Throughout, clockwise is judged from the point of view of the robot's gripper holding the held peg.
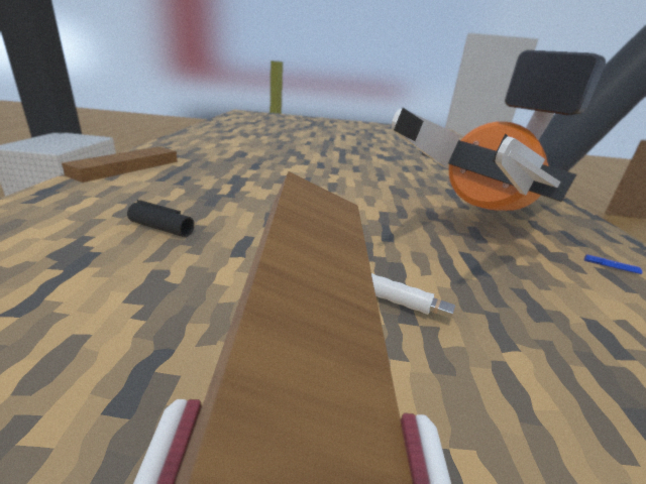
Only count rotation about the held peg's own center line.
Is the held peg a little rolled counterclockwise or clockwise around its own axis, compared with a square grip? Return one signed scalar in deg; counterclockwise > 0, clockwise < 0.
-23
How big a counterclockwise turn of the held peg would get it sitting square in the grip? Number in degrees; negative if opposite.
23
